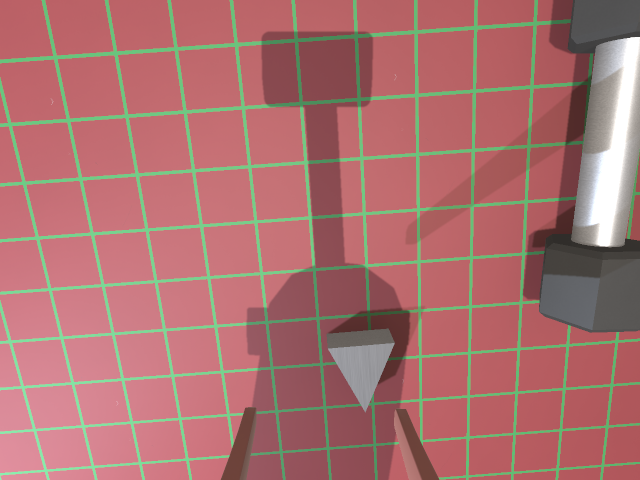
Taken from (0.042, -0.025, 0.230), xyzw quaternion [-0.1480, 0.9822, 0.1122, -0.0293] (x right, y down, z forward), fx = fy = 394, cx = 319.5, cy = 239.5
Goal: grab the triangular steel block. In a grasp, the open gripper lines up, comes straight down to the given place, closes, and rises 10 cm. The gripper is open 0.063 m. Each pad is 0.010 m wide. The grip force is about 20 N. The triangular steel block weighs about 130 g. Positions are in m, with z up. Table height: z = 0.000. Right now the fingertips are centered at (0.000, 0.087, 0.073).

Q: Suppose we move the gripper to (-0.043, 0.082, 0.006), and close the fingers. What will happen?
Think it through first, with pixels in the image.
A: Open fingertips: (338, 353) and (438, 354)
Their height above the table: 0.006 m
Way in: a finger hits the triangular steel block at (339, 358).
Answer: A finger hits the triangular steel block on the way in.

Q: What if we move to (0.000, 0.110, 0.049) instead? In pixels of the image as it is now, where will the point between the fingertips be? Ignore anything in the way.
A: (311, 420)

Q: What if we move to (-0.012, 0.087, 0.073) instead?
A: (350, 421)

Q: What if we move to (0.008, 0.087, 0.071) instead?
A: (308, 407)

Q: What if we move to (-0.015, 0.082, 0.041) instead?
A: (352, 374)

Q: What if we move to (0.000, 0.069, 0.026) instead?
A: (332, 333)

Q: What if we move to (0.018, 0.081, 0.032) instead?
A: (294, 348)
